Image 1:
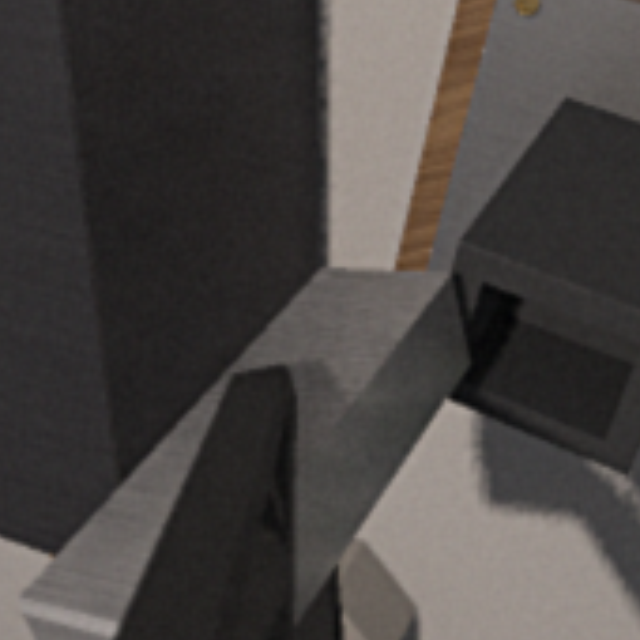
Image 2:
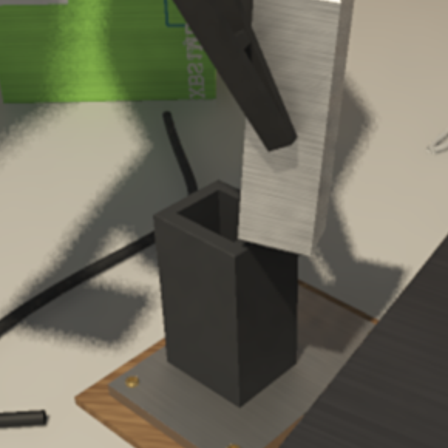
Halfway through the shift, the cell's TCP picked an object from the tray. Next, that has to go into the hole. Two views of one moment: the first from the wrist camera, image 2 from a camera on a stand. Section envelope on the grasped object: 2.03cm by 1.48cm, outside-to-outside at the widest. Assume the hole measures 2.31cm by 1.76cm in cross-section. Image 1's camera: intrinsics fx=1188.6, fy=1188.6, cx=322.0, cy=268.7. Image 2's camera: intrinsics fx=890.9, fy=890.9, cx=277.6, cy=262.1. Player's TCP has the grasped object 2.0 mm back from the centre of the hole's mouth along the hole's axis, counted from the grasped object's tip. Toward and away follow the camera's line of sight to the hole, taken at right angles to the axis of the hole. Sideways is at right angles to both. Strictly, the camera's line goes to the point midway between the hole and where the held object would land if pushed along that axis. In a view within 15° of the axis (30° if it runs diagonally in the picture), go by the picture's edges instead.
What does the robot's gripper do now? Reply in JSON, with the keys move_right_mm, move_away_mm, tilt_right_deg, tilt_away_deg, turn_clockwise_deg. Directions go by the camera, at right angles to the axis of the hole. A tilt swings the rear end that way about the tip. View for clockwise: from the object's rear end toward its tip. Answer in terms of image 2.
{"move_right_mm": -15.6, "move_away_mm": 14.8, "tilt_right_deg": -5, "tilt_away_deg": -1, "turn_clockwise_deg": 23}
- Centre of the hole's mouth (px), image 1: (544, 361)
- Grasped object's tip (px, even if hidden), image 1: (398, 311)
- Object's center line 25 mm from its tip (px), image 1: (316, 415)
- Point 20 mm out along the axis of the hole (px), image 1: (500, 444)
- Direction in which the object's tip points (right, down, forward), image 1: [0.47, -0.51, 0.73]
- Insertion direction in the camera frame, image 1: [0.42, -0.46, 0.78]
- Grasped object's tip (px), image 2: (282, 236)
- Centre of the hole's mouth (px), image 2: (225, 214)
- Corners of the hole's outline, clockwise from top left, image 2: (175, 213), (218, 189), (276, 216), (233, 242)
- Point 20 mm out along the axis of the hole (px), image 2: (223, 153)
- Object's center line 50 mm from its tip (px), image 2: (298, 62)
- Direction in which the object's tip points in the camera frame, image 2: [-0.08, 0.83, 0.55]
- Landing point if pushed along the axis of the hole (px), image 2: (282, 242)
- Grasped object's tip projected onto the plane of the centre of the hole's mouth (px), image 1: (403, 304)

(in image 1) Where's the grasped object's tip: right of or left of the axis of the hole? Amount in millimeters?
Left, 21.0 mm
